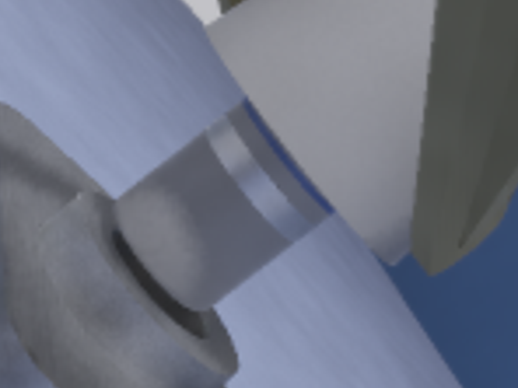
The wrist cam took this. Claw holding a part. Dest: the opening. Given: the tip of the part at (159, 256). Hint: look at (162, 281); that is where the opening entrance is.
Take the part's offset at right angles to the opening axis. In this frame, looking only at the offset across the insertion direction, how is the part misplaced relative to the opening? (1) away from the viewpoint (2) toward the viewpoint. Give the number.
2
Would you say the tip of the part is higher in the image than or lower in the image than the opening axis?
Higher
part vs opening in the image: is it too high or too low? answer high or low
high
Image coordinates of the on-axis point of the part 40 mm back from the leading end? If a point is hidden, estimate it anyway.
(407, 63)
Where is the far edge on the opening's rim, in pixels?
(173, 270)
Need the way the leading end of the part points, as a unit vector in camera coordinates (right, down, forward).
[-0.79, 0.61, 0.05]
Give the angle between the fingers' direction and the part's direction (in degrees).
75°
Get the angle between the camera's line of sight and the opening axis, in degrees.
76°
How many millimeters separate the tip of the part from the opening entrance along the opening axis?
3 mm
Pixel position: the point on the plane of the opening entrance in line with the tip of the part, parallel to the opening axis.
(141, 272)
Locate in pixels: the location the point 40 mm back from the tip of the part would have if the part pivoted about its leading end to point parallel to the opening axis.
(401, 56)
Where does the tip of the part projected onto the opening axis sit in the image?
(179, 266)
